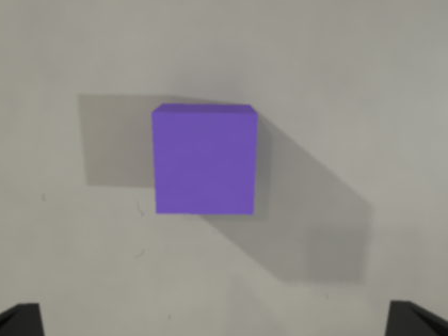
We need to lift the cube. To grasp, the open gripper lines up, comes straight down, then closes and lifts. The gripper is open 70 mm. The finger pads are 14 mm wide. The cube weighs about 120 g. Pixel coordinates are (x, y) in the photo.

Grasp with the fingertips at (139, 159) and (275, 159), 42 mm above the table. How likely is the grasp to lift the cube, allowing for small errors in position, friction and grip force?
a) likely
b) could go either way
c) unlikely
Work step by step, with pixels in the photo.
Way in: clear.
The fingers overlap it by 9 mm from their tips.
Width at the pads: 50 mm
Once gripped, the pads press on it head-on.
Weight: about 120 g
Center of mass: (205, 156), 1 mm horizontally from the middle of where it's gripped
The pads can hold that.
Answer: a
